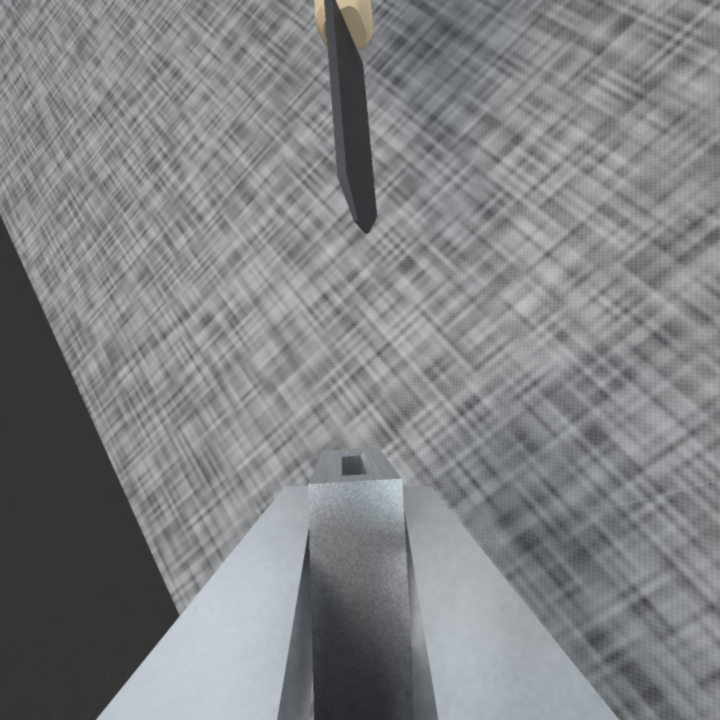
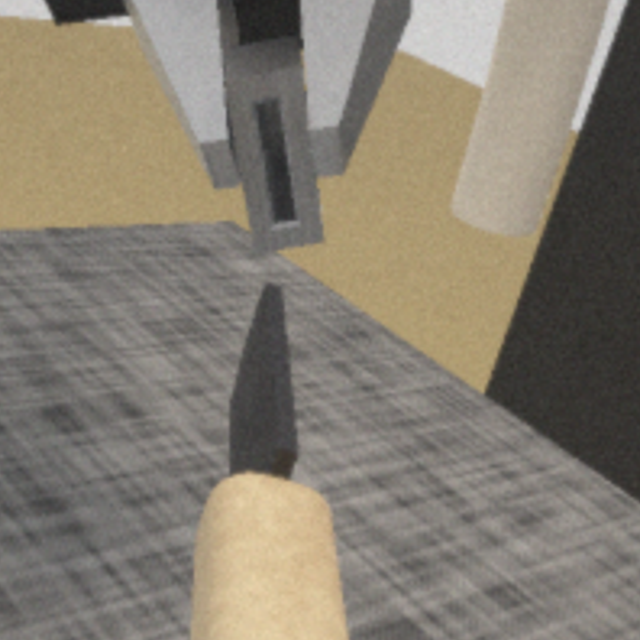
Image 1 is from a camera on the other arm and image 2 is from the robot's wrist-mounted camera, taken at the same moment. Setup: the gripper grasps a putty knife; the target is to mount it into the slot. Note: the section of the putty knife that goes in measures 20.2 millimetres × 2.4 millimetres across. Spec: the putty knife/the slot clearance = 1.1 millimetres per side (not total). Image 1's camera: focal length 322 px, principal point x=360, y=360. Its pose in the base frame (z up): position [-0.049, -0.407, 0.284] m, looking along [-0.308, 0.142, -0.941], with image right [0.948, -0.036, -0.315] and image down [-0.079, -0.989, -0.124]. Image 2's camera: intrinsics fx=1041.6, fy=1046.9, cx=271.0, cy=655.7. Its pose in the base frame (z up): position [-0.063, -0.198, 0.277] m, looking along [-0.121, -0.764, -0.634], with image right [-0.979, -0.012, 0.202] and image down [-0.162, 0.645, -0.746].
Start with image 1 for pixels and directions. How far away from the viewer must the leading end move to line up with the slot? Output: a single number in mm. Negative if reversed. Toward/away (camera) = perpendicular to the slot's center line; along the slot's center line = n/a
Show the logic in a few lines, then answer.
Image 1: leading end at x=361, y=227, slot at x=352, y=461
Image 2: leading end at x=254, y=325, slot at x=276, y=165
Let g be the gap along the axis, d the offset away from image 1's camera, and s the offset to the right in image 1
s ≈ 4.6 mm
In image 1 it looks 57.9 mm out along the axis: 0.98 g + 0.19 d - 0.01 s = 57.9
In image 2 it looks 23.5 mm out along the axis: 0.24 g + 0.96 d + 0.12 s = 23.5
Solving: g = 57.3 mm, d = 9.6 mm
Answer: -9.6

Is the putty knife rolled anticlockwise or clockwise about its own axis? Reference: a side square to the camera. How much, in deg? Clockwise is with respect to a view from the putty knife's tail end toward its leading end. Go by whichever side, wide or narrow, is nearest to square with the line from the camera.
Clockwise, 21°

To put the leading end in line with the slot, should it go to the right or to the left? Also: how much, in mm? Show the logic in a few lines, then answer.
Leading end at x=361, y=227, slot at x=352, y=461
Gap along the axis ≈ 57.0 mm
Pushed straight in, it lands at x=372, y=452
Its miss has a component of 20.4 px to the right
Scale that way ≈ 4.47 px/mm
Offset = 20.4 / 4.47 = 4.6 mm
Answer: Left, 4.6 mm

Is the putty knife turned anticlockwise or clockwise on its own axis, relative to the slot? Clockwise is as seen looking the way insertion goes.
Clockwise

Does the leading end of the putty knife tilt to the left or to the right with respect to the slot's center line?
Right

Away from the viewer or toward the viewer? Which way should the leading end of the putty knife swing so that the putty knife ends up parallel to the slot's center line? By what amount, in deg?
Away, 1°
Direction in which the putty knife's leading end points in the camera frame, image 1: [0.08, 0.99, -0.14]
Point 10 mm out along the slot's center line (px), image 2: x=276, y=178
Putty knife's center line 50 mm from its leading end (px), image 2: x=261, y=483
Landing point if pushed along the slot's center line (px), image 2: x=259, y=219
